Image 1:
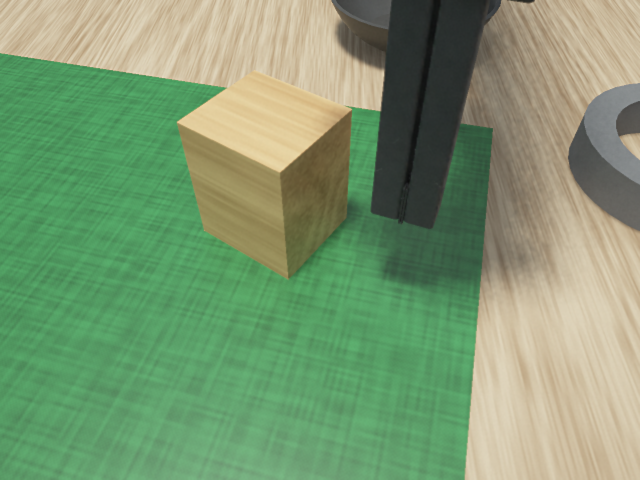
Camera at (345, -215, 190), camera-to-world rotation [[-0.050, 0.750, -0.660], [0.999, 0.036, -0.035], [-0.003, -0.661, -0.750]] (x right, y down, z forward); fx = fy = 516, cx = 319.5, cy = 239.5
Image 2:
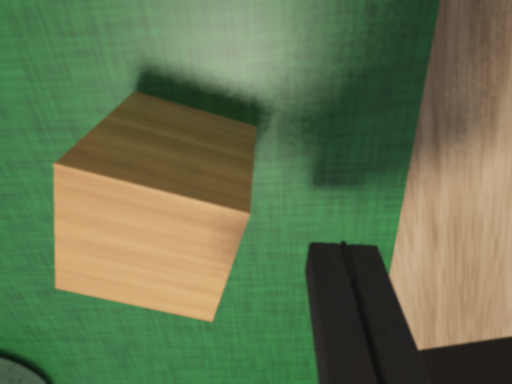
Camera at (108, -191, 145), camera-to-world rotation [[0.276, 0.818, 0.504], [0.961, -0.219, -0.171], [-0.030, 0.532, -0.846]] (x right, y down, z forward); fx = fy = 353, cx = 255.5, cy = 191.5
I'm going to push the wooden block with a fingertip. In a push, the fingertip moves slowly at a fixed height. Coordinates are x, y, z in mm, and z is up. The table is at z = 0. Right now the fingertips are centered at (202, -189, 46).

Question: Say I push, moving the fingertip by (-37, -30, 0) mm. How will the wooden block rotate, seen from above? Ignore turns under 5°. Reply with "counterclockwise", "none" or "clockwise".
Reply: counterclockwise

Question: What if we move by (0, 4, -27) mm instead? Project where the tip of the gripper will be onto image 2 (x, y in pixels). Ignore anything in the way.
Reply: (338, 212)
